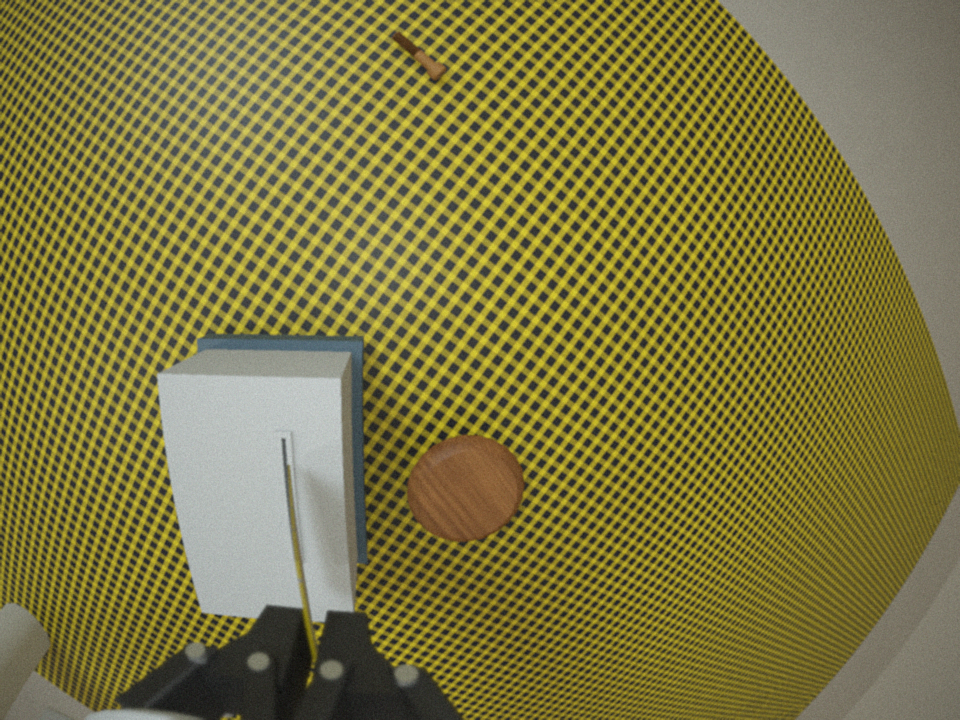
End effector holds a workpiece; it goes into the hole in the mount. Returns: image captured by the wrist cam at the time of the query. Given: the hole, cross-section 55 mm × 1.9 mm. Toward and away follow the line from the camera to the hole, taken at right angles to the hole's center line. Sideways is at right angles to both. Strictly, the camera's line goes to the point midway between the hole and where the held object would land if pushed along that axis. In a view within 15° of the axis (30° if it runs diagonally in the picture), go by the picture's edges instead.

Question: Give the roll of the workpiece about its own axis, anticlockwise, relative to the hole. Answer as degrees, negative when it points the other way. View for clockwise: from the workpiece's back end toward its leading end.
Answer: 2.1
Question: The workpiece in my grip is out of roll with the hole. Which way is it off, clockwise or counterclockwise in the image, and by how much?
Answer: Counterclockwise, by 2.1°.
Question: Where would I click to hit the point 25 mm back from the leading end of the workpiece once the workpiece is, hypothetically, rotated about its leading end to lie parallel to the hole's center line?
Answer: (286, 569)
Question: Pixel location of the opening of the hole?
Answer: (289, 503)
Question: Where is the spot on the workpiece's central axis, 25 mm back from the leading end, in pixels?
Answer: (300, 558)
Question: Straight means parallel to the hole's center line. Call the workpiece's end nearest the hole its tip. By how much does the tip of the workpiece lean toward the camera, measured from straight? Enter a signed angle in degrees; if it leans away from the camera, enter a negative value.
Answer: -13.6°
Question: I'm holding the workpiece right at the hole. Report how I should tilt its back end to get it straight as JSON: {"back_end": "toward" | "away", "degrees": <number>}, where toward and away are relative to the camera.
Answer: {"back_end": "away", "degrees": 13.6}
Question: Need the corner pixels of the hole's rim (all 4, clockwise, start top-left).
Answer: (281, 439), (285, 439), (298, 559), (293, 558)
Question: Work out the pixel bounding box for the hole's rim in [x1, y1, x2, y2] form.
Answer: [281, 439, 298, 559]
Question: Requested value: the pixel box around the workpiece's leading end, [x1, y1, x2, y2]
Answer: [288, 467, 307, 589]
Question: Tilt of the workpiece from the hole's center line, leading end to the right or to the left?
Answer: Left
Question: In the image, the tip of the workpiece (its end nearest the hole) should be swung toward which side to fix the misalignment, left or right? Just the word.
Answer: right
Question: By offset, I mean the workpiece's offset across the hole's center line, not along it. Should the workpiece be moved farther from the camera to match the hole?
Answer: No
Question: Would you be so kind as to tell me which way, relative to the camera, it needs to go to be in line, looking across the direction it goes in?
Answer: Toward the camera
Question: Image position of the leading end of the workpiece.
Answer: (297, 531)
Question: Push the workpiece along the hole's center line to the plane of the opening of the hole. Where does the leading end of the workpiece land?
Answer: (300, 520)
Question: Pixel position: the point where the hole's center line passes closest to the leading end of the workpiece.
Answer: (285, 513)
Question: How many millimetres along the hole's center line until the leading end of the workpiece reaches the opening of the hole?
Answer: 9 mm
